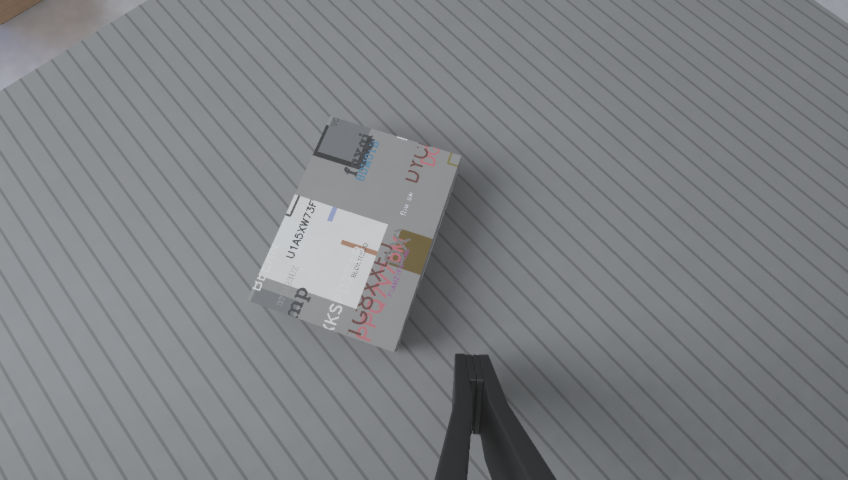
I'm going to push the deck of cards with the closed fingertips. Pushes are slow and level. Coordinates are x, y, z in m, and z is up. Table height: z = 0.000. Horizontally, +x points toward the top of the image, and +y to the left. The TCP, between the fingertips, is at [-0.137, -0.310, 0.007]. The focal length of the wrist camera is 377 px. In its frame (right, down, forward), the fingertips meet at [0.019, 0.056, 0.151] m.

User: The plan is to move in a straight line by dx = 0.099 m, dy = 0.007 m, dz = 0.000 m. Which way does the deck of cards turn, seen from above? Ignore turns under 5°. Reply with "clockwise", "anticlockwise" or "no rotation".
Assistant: anticlockwise

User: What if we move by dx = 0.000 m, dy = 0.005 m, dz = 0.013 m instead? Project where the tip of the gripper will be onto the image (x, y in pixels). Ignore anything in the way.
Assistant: [460, 382]
